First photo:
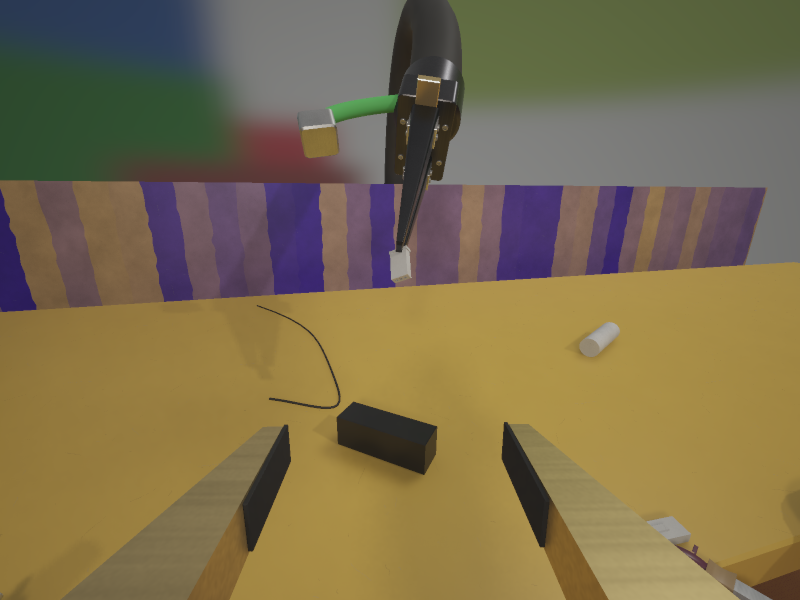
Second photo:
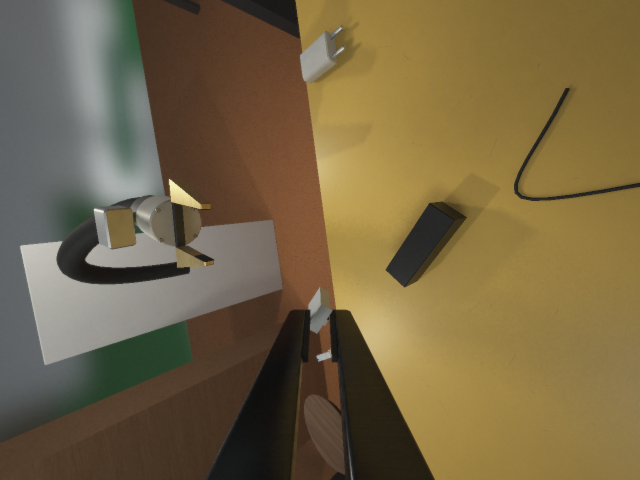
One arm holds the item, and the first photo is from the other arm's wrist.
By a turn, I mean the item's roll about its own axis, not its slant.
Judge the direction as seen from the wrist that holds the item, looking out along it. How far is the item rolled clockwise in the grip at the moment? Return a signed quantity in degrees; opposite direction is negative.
31.3
